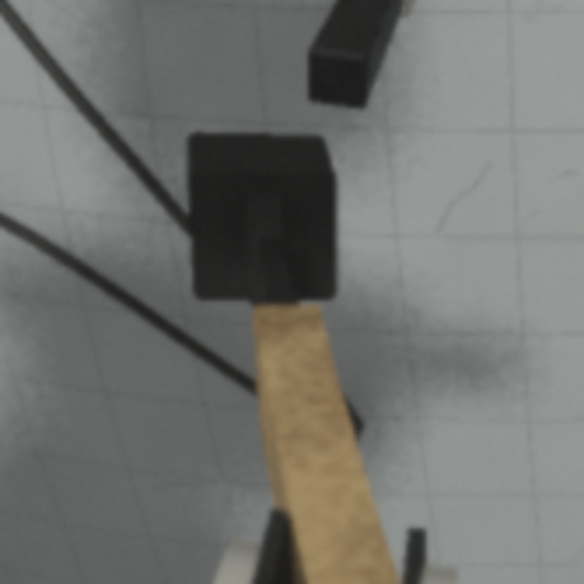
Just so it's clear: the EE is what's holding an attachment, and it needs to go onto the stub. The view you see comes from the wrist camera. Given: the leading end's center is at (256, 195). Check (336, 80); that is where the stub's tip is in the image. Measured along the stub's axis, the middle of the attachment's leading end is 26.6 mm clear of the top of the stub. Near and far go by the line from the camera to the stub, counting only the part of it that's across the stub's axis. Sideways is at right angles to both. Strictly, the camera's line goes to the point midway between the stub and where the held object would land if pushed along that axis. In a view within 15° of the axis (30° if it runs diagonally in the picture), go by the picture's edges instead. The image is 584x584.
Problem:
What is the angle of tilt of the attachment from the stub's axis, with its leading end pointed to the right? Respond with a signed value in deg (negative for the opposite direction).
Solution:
-16
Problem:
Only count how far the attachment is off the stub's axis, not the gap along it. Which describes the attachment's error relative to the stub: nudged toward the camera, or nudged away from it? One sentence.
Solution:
It's nudged away from the camera.
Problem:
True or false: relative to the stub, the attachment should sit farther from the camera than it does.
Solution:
False
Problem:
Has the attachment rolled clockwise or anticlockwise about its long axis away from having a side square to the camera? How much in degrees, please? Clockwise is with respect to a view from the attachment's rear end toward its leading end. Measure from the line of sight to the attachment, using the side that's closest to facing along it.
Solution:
Clockwise, 7 deg
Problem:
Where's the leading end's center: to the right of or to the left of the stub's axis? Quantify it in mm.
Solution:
Left, 3.4 mm
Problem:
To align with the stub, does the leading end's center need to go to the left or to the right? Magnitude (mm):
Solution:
Right, 3.4 mm
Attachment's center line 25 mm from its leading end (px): (274, 295)
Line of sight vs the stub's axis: 26 deg
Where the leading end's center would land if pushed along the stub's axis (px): (296, 114)
